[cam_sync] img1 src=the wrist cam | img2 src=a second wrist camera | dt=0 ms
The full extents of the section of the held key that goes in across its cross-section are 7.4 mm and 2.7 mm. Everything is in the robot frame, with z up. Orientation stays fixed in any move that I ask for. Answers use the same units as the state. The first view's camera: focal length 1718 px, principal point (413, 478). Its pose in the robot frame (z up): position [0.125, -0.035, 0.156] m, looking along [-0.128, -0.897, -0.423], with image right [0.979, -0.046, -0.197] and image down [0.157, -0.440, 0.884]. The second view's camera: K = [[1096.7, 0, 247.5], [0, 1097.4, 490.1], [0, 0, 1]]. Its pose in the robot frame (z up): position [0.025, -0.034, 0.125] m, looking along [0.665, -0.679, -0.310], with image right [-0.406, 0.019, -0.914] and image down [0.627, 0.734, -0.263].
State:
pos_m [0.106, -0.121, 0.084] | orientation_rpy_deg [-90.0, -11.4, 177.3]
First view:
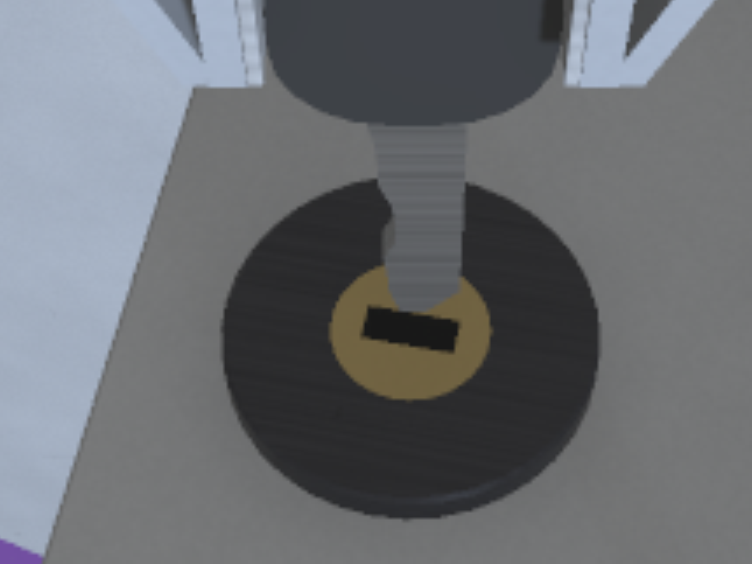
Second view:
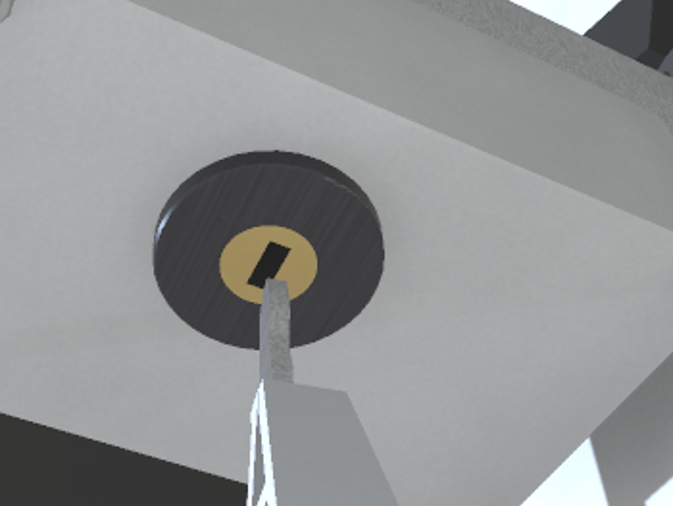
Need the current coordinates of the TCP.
[0.106, -0.121, 0.084]

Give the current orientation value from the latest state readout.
[-90.0, -11.4, 177.3]

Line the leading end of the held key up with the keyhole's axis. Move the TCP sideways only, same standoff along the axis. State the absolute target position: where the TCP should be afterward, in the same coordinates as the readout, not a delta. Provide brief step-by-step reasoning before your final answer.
Now at [0.106, -0.121, 0.084]
Move by [0.000, 0.000, 0.001]
x: 0.106 + 0.000 = 0.106
y: -0.121 + 0.000 = -0.121
z: 0.084 + 0.001 = 0.085
Answer: [0.106, -0.121, 0.085]
